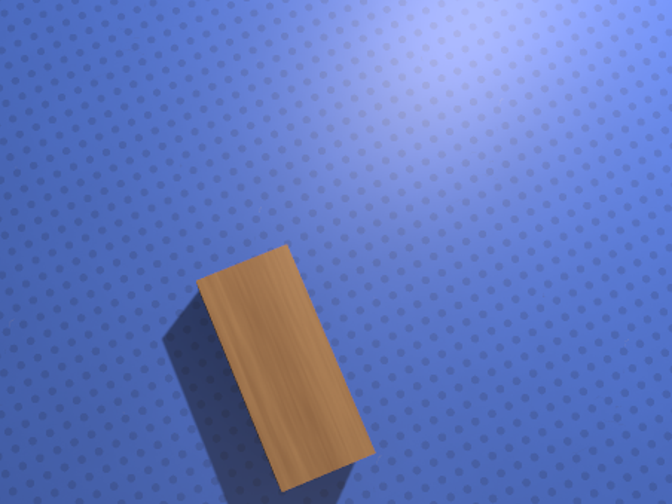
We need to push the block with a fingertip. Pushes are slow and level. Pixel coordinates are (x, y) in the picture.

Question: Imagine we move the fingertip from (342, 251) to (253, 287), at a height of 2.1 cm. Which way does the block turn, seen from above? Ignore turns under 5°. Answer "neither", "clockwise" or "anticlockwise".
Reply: anticlockwise
